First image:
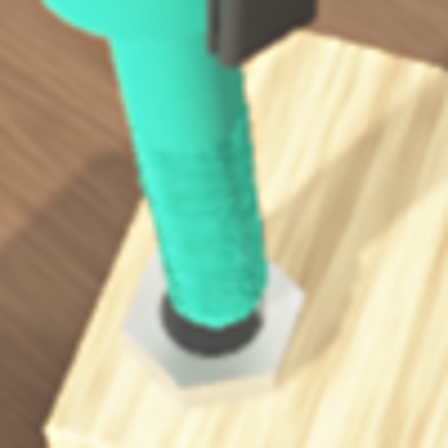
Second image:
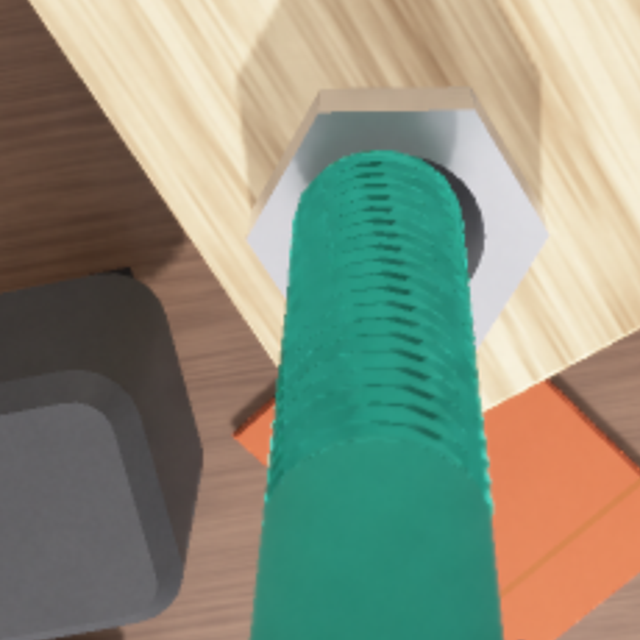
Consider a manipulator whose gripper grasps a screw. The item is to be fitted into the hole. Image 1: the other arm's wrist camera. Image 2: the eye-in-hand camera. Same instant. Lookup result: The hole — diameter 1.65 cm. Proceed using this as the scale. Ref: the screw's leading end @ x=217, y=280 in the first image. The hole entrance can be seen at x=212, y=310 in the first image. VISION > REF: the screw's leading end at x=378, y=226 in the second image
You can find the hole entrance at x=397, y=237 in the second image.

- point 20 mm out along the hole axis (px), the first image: x=209, y=245
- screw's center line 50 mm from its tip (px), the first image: x=187, y=105
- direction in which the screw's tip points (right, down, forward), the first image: [0.09, 0.32, 0.94]
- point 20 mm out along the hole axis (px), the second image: x=401, y=320
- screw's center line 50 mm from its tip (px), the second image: x=377, y=524
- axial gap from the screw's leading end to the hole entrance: 4.0 mm
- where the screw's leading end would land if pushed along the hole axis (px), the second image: x=378, y=211
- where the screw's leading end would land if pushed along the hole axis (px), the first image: x=218, y=292
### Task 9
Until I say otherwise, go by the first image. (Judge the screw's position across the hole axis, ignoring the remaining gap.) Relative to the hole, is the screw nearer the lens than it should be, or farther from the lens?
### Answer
Farther
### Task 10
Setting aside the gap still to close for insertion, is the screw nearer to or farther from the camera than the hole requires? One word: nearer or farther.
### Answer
farther
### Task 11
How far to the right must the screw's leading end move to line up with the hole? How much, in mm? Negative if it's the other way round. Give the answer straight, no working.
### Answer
-0.9
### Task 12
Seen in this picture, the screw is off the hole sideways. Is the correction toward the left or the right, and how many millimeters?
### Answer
Toward the left, 0.9 mm
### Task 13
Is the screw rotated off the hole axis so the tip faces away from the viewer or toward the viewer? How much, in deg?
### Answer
away, 2°
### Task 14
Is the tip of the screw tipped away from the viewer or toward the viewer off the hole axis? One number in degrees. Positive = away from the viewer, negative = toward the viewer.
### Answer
+2
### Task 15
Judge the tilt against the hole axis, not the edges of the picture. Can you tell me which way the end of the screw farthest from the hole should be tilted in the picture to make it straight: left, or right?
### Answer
Right
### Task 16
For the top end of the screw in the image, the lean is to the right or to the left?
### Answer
left
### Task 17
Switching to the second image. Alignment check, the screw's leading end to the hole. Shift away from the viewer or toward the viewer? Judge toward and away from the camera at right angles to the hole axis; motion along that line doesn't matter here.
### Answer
away
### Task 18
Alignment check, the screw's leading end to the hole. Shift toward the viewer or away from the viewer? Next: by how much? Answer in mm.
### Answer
away, 2.7 mm
